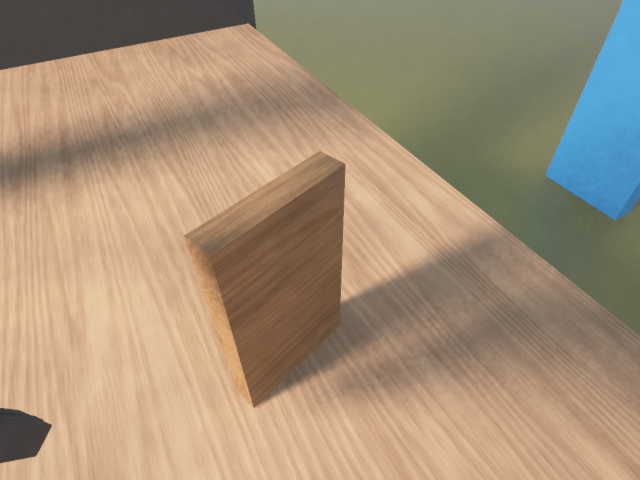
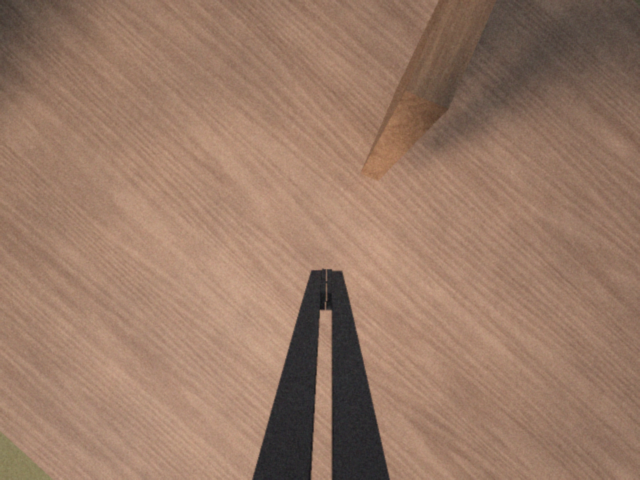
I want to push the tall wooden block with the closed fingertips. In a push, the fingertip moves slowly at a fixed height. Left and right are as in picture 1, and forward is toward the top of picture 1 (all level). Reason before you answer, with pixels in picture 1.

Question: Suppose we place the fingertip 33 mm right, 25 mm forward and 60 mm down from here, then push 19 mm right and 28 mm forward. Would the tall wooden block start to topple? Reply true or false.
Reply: Center of mass: [283, 292]
Path: [194, 426] to [242, 369]
The push is 23 mm up, and the edge of the base is 35 mm past the center of mass.
Tipping takes table friction over about 1.5, and most tables have less.
Answer: false
